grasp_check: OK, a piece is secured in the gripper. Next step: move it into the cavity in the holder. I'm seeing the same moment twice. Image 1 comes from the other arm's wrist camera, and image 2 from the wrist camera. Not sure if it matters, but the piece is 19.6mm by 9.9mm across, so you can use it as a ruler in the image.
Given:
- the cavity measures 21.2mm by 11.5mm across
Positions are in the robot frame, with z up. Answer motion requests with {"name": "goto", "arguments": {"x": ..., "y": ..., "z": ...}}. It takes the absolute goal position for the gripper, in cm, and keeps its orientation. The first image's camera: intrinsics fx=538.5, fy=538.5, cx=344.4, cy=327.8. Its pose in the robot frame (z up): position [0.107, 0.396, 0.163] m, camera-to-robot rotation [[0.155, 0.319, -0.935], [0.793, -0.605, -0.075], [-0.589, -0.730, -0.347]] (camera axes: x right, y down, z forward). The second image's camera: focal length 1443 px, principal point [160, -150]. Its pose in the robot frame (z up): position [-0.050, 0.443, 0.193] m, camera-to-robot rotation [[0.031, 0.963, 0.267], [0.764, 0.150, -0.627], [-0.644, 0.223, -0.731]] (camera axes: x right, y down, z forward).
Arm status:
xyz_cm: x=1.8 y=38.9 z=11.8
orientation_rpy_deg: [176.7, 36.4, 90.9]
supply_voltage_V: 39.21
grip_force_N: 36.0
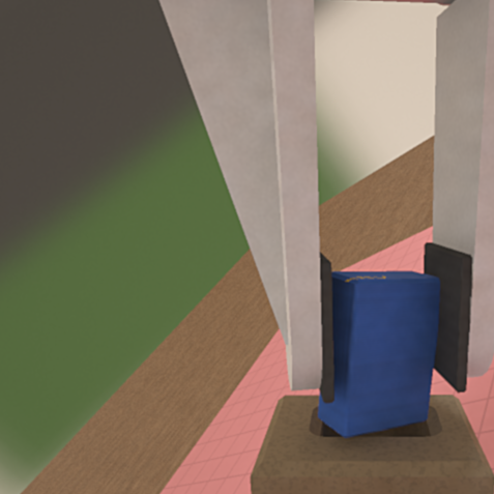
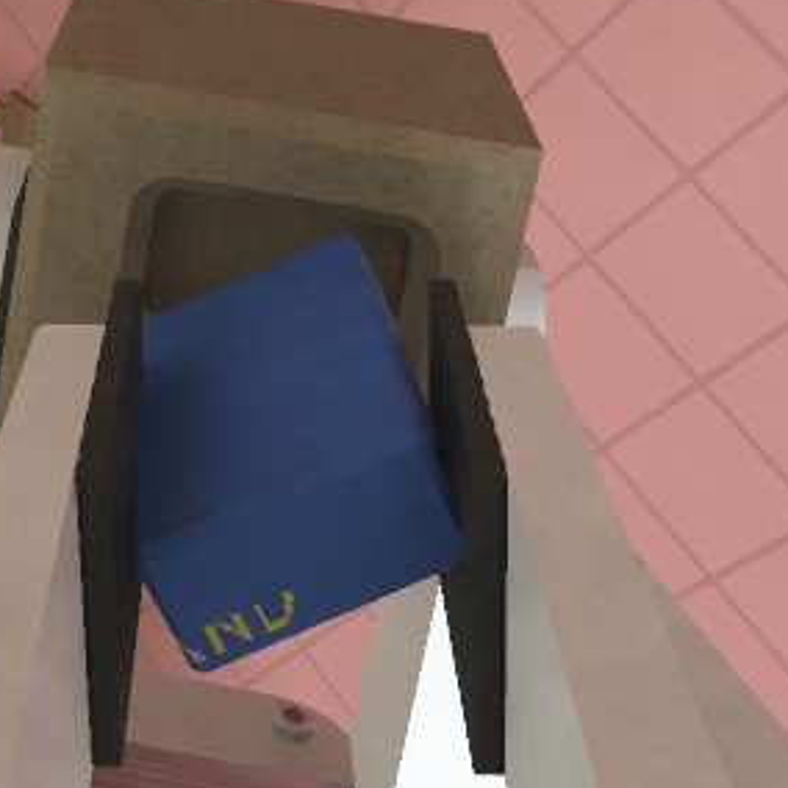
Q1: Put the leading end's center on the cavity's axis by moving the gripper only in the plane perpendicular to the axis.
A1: {"name": "goto", "arguments": {"x": 1.5, "y": 39.0, "z": 11.7}}
